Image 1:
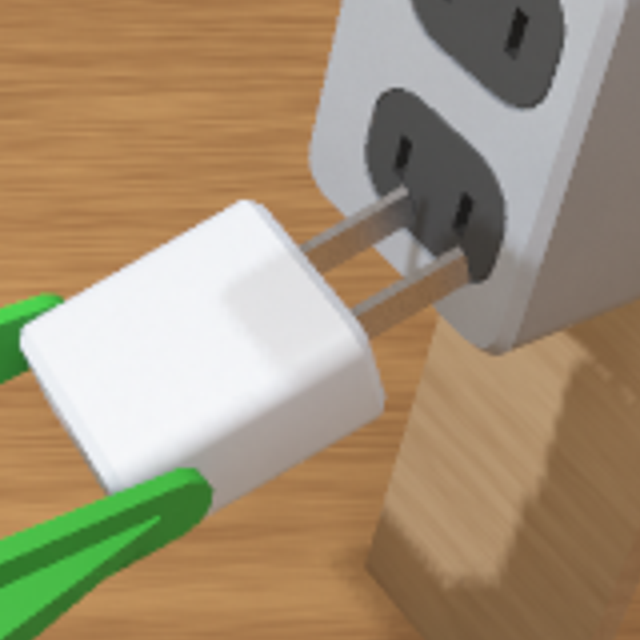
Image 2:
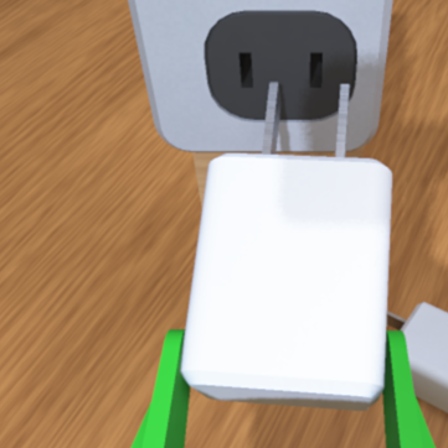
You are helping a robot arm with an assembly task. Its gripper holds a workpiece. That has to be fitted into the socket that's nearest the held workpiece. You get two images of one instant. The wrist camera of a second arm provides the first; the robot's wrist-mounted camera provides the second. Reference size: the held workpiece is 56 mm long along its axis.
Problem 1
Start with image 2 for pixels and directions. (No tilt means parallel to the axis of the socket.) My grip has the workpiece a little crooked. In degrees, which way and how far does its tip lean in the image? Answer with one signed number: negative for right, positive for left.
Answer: -4°
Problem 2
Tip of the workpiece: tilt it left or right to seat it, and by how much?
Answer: Left by 4°
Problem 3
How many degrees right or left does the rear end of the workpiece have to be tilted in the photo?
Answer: 4° right.
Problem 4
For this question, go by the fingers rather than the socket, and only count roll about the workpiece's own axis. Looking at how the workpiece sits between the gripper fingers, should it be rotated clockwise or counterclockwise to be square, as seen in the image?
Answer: Clockwise
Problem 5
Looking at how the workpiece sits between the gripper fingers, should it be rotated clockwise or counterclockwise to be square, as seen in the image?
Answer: Clockwise
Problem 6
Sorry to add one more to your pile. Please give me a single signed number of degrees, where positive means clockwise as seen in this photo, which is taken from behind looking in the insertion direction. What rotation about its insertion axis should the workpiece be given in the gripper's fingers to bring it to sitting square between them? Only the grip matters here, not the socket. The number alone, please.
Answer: 3
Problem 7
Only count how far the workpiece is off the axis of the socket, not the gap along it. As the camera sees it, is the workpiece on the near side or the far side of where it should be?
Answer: the far side
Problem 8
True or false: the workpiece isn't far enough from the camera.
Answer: False
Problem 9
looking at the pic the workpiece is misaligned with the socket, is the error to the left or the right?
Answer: to the right
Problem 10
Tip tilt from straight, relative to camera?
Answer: 23° toward the camera.
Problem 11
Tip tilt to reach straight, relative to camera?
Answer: 23° away from the camera.
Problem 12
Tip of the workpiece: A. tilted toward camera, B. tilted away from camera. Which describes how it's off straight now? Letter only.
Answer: A
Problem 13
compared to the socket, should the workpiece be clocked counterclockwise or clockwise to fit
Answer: clockwise
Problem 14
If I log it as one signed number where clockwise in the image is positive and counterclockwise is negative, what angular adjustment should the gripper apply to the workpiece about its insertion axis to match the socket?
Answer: 2°
